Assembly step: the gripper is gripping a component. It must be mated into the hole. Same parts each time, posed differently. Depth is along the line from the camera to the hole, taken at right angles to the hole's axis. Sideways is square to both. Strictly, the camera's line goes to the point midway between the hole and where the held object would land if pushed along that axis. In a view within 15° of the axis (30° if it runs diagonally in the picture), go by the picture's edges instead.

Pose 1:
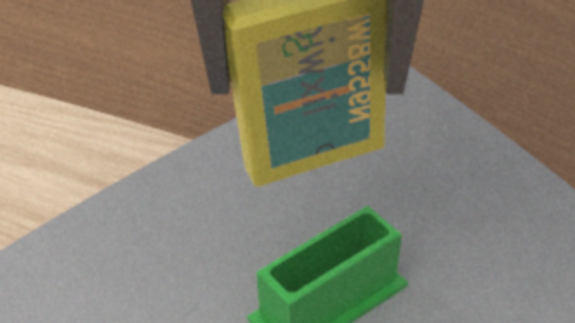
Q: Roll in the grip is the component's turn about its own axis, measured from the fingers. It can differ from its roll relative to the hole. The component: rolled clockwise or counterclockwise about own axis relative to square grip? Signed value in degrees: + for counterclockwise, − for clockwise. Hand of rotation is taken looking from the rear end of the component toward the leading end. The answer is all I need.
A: 21
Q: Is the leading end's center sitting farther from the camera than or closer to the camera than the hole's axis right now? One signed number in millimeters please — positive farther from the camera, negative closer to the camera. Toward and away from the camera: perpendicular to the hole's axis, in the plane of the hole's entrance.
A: 3.8
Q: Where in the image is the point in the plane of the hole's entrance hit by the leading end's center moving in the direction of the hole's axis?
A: (314, 237)
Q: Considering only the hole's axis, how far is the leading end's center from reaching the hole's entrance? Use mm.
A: 22.6 mm

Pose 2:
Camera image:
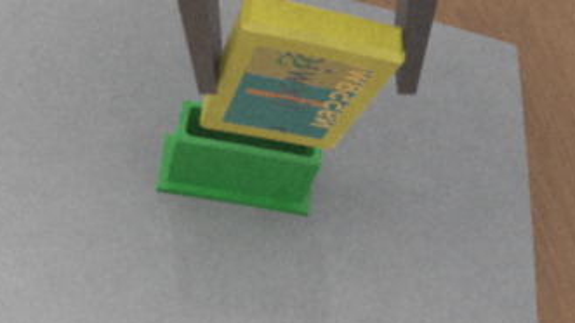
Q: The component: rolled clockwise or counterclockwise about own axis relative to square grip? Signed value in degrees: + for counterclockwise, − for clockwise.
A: -5
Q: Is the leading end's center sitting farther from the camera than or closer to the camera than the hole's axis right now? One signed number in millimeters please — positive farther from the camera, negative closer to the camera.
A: -5.9
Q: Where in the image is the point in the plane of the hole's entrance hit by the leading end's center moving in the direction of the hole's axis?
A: (255, 156)
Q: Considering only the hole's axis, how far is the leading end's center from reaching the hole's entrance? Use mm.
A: 11.4 mm

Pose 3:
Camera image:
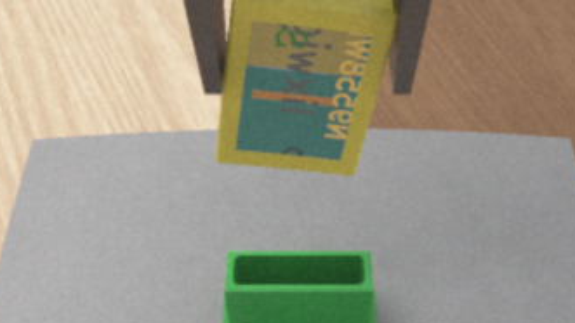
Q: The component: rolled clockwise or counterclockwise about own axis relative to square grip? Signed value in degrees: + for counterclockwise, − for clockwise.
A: 0
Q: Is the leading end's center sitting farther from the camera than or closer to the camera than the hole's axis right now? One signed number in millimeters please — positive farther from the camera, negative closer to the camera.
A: 6.4
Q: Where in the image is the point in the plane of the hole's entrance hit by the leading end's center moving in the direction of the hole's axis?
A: (287, 246)
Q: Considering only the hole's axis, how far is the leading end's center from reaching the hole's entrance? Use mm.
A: 25.1 mm

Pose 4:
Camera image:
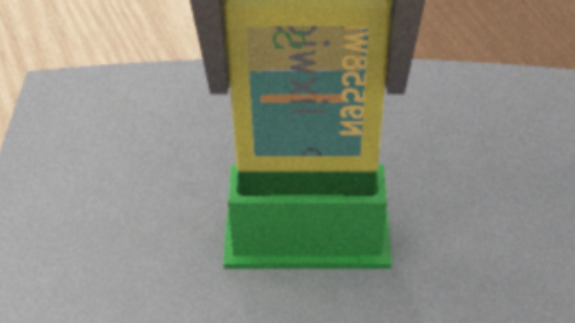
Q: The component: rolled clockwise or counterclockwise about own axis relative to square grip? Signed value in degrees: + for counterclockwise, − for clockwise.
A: 0
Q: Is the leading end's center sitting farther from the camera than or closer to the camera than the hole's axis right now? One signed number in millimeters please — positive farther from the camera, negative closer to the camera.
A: 0.0
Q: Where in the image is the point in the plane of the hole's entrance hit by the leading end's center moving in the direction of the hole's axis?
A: (307, 181)
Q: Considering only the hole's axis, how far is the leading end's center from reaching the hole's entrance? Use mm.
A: 5.0 mm

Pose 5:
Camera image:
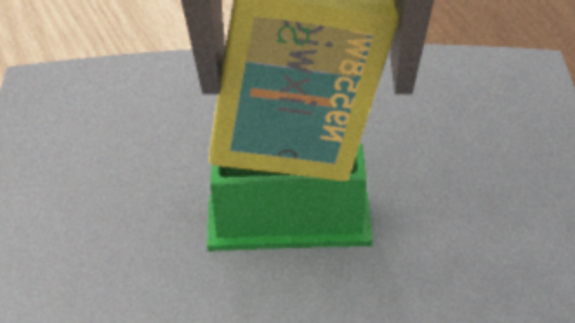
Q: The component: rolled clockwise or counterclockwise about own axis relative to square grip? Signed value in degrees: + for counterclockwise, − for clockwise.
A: 1
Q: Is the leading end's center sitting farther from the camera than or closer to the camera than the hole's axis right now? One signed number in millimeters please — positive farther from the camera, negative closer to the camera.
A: -6.1
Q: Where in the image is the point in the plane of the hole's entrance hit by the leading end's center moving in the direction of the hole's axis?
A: (278, 183)
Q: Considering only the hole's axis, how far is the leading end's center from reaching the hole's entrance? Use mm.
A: 5.0 mm

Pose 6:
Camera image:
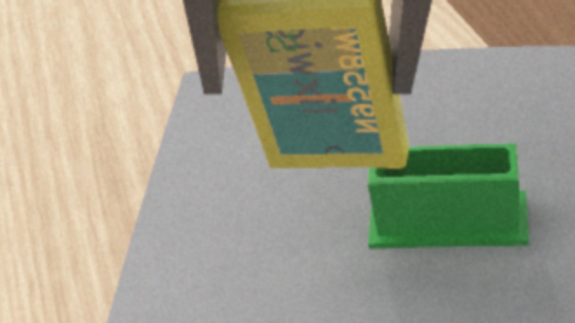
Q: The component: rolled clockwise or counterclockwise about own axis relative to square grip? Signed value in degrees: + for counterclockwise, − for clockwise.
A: -11
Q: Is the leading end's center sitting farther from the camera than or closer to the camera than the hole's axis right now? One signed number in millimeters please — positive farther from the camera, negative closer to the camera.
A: -6.6
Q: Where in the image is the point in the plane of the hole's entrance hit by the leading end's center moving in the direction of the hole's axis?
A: (348, 198)
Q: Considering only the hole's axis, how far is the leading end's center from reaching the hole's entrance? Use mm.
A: 10.9 mm

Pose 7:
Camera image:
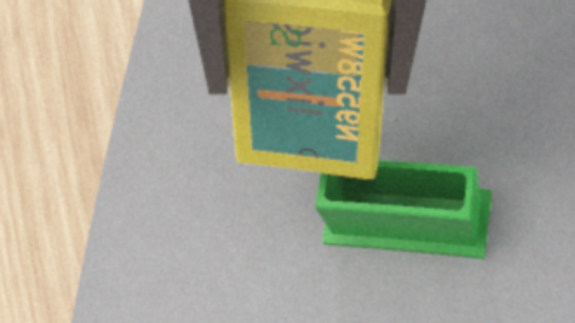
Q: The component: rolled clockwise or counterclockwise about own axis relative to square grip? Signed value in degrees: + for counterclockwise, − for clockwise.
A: -11
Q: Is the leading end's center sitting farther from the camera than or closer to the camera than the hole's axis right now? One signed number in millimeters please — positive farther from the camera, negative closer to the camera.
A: 9.6
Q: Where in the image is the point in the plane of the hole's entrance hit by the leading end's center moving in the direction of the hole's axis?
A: (315, 176)
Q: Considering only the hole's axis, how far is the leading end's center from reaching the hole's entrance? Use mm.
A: 6.7 mm

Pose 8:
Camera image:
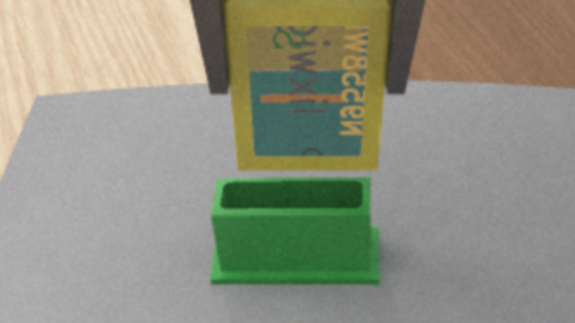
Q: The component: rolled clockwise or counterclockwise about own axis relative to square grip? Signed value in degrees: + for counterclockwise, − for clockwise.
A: 0
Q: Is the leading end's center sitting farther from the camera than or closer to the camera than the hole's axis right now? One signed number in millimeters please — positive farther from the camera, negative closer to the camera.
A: 2.2
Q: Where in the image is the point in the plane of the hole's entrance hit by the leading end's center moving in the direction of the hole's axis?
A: (308, 185)
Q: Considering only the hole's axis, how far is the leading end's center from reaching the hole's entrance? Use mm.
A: 5.9 mm
